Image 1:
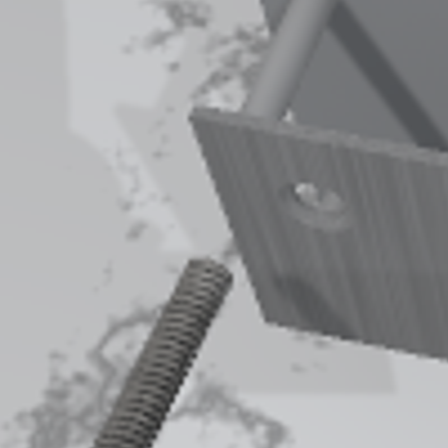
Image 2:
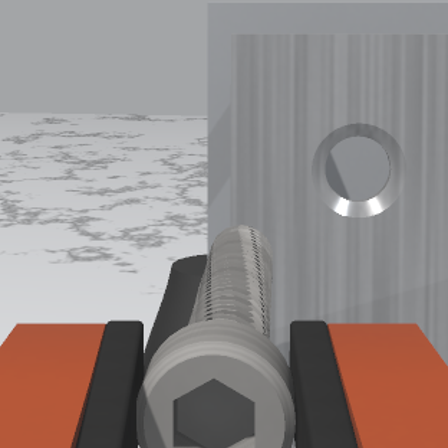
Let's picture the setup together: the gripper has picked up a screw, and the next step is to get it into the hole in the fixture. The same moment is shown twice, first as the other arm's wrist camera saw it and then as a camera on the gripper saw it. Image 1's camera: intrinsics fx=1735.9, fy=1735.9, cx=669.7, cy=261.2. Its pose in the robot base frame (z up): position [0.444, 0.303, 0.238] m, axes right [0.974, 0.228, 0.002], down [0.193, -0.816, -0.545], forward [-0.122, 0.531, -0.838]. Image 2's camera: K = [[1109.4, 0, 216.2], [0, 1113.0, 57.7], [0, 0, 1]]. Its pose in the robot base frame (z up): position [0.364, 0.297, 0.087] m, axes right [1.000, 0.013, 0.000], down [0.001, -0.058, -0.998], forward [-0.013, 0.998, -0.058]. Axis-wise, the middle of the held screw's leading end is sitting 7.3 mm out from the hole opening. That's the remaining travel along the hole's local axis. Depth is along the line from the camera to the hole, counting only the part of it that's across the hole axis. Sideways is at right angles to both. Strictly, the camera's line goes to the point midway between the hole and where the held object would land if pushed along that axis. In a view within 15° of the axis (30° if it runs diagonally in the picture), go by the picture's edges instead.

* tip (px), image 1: (211, 270)
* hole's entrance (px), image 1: (316, 207)
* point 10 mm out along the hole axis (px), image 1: (287, 276)
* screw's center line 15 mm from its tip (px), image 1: (158, 375)
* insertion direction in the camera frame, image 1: [0.23, -0.82, 0.53]
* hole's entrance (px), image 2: (359, 170)
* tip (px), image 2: (241, 255)
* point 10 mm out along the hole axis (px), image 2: (371, 188)
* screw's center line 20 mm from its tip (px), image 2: (231, 316)
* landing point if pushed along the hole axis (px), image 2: (240, 237)
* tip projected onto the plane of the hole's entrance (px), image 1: (234, 220)
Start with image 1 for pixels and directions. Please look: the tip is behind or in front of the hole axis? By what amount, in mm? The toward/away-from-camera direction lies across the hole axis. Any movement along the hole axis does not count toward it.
behind, 11 mm
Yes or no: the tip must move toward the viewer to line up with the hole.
yes
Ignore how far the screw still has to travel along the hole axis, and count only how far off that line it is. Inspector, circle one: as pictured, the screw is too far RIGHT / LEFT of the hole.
Left
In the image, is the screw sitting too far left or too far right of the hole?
Left
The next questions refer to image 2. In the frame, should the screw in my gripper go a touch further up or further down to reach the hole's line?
up
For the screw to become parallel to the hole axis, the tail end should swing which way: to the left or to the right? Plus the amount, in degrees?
right, 3°
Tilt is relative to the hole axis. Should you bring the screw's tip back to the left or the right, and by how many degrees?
The left, 3°
